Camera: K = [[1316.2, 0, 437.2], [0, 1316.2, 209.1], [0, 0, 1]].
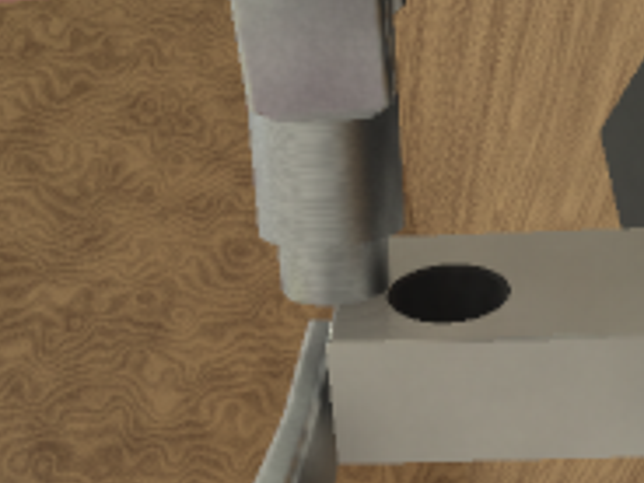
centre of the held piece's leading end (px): (336, 288)
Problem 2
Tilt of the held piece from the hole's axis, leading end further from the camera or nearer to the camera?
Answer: nearer
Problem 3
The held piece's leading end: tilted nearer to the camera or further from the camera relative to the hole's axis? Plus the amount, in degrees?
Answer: nearer, 10°
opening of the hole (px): (448, 292)
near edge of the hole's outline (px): (453, 320)
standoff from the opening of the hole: 1.2 mm
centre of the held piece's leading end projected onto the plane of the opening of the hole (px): (337, 297)
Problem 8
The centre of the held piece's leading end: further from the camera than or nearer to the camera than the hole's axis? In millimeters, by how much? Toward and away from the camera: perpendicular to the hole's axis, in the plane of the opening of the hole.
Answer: further, 1.1 mm
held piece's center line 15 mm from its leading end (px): (327, 163)
